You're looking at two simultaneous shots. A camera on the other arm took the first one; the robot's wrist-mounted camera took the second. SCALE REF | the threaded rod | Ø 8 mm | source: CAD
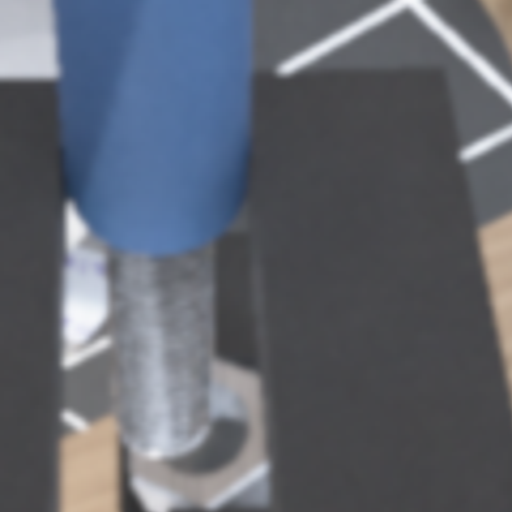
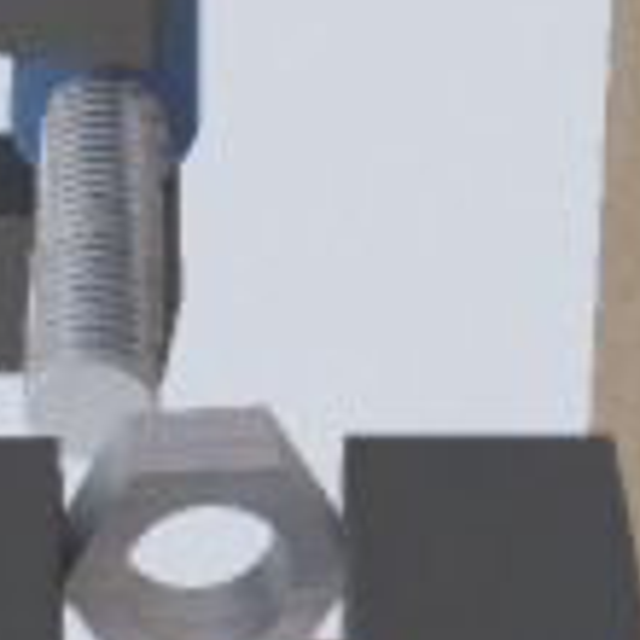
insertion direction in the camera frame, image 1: [-0.03, -0.72, -0.70]
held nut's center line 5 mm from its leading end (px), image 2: [204, 564]
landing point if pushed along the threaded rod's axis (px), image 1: [201, 348]
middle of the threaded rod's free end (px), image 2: [90, 412]
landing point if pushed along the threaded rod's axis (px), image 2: [196, 367]
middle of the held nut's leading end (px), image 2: [196, 515]
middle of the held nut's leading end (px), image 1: [201, 428]
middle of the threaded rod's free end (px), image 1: [162, 414]
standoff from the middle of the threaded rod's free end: 12.1 mm
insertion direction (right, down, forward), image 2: [-0.01, -0.60, 0.80]
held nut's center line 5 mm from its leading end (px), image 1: [214, 453]
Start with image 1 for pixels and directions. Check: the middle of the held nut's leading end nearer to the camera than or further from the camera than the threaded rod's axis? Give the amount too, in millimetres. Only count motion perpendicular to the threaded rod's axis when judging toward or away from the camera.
further, 6.1 mm
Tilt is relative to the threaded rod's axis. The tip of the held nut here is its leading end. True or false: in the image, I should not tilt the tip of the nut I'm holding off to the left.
True
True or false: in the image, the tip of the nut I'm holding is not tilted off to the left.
False
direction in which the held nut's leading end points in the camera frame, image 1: [-0.25, -0.63, -0.74]
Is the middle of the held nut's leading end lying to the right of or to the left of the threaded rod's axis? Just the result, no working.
right
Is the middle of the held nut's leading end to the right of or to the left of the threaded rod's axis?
right
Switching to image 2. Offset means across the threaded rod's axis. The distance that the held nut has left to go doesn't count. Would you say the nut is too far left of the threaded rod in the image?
No
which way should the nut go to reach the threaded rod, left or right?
left
